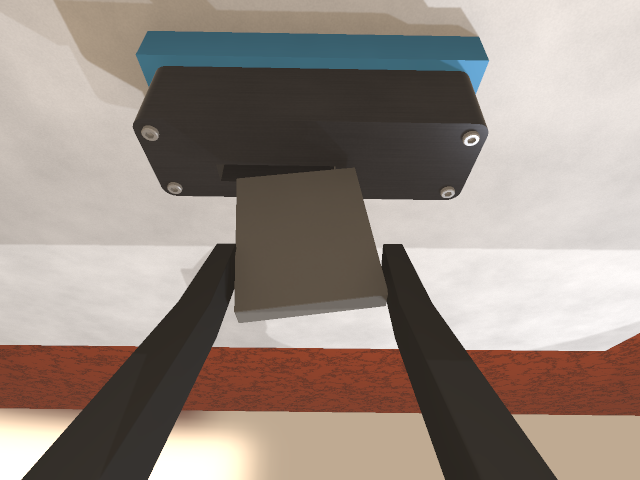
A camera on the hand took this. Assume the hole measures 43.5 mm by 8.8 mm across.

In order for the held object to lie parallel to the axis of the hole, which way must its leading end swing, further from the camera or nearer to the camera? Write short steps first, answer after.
If it were straight, the held object would be seen about 47° from end-on
It's seen about 43° from end-on
Its back end leans 47 - 43 = 4° nearer to the camera, so its leading end points further from the camera
=> nearer

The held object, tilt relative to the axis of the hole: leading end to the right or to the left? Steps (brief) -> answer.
Leading end at (296, 179)
50 mm back along its center line: (312, 303)
If it were straight, that would be at (289, 310)
The difference has a component of 21.7 px to the right
At about 3.59 px/mm, that's 21.7 / 3.59 = 6.0 mm
Its back end leans asin(6.0 / 50) = 7° that way, so its leading end points to the left
=> left

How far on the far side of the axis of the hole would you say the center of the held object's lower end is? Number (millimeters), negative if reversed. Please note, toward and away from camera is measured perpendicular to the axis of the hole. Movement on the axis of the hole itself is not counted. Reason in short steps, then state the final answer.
Leading end at (296, 179), hole at (276, 173)
Gap along the axis ≈ 6.4 mm
Pushed straight in, it lands at (297, 166)
Its miss has a component of 9.3 px nearer to the camera
Scale that way ≈ 1.92 px/mm
Offset = 9.3 / 1.92 = 4.8 mm
=> -4.8
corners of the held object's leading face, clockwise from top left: (236, 178), (354, 167), (353, 181), (240, 191)
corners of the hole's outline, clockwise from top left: (215, 164), (335, 166), (334, 182), (220, 181)
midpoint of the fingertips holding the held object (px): (309, 259)
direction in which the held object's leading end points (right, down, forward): [-0.12, -0.78, 0.62]
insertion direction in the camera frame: [0.01, -0.83, 0.56]
